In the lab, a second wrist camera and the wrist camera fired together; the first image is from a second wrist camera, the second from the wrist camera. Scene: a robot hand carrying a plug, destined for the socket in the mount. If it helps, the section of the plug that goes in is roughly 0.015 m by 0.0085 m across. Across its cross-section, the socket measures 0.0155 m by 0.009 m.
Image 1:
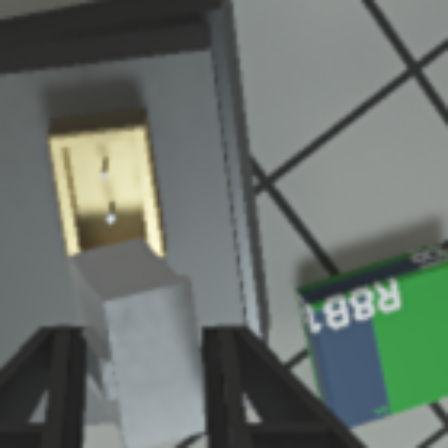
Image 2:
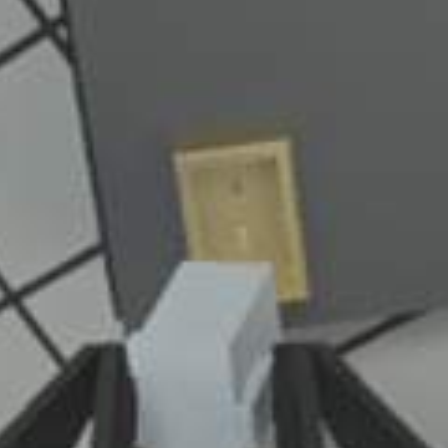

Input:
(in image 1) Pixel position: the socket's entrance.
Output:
(106, 202)
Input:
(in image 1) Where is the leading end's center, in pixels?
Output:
(114, 308)
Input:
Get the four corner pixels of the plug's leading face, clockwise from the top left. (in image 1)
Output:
(67, 254), (142, 236), (160, 361), (87, 380)
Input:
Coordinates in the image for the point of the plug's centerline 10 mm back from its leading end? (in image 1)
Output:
(141, 344)
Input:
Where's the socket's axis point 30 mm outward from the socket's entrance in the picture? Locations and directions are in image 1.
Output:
(91, 314)
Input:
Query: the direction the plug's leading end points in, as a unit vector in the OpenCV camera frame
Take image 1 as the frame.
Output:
[-0.26, -0.27, 0.93]
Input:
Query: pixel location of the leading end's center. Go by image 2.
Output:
(237, 331)
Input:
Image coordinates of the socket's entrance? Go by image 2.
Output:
(243, 229)
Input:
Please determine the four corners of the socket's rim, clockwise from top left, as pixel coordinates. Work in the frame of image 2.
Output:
(191, 169), (276, 156), (293, 289), (210, 300)
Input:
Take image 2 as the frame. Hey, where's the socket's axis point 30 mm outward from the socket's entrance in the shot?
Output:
(264, 362)
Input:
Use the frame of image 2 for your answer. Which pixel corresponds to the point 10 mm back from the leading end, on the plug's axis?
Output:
(208, 390)
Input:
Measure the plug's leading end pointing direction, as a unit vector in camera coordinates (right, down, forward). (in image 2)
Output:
[0.29, -0.43, 0.85]
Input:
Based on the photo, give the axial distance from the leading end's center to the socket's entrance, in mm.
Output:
26
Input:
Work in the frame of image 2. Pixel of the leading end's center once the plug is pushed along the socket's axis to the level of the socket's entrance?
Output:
(222, 219)
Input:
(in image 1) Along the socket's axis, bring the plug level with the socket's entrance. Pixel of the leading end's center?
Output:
(124, 211)
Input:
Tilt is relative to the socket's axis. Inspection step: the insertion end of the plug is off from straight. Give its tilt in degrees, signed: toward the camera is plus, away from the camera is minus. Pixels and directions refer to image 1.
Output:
-7.5°
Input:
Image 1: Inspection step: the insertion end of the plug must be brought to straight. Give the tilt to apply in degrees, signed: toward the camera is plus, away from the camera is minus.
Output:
7.5°
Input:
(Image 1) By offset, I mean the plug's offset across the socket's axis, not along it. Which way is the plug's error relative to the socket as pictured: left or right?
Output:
Right
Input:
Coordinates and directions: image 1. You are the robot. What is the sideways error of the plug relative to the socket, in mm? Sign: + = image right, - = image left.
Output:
+2 mm
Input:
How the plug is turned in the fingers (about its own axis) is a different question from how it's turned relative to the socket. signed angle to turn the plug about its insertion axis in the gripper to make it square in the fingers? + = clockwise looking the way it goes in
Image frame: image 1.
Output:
+7.8°
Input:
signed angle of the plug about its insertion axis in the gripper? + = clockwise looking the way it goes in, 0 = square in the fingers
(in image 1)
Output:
-7.8°
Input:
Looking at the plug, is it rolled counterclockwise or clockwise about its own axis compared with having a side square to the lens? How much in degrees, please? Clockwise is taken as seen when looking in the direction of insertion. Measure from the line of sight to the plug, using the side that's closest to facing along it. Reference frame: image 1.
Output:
25.8° clockwise
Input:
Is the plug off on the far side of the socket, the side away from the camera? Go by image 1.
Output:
Yes
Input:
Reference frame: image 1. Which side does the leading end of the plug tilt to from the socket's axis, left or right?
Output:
Left
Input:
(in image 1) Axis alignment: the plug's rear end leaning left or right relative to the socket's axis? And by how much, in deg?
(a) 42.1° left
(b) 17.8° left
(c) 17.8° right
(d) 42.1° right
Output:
c
